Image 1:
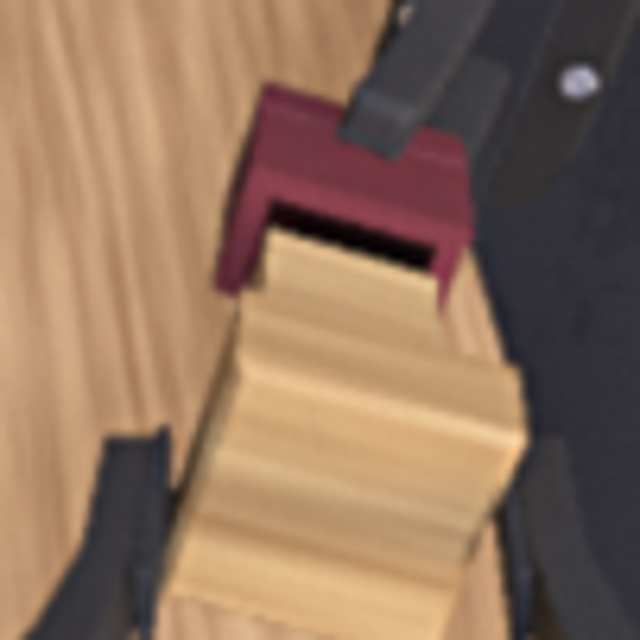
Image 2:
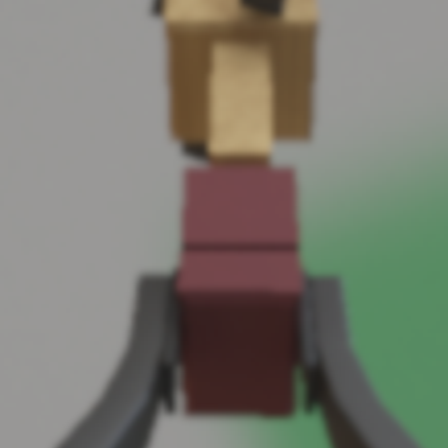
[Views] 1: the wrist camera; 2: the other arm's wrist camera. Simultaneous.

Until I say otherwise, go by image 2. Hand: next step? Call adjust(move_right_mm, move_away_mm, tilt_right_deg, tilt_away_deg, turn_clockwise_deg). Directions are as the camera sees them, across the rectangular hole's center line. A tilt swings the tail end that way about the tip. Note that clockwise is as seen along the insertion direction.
adjust(-0.2, -0.1, 0, 0, 0)
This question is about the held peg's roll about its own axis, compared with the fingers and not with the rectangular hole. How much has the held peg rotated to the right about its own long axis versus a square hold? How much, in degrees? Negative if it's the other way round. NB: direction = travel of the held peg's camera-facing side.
-18
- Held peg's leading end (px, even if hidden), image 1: (339, 289)
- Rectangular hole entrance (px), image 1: (340, 261)
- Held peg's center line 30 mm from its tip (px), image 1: (335, 458)
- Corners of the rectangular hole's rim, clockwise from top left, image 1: (270, 196), (439, 246), (408, 324), (243, 276)
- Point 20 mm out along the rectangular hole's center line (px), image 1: (338, 361)
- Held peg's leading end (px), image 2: (241, 199)
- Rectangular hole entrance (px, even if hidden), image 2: (239, 230)
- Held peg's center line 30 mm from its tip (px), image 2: (241, 75)
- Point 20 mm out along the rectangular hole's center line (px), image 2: (240, 139)
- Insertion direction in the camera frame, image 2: [-0.03, 0.65, -0.76]
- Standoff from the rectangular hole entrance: 6.4 mm
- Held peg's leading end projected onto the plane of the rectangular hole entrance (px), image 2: (241, 230)
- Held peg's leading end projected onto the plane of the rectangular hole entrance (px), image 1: (340, 259)
